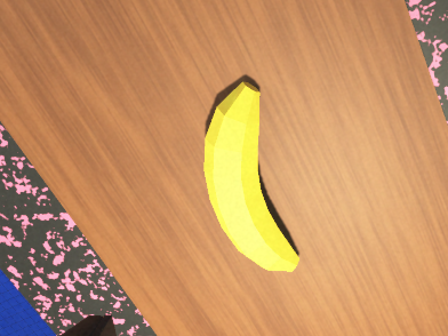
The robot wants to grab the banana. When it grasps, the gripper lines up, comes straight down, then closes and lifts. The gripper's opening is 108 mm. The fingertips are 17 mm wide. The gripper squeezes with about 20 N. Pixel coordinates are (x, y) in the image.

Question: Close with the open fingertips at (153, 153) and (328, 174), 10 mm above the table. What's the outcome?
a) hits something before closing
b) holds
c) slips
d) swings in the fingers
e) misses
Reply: b
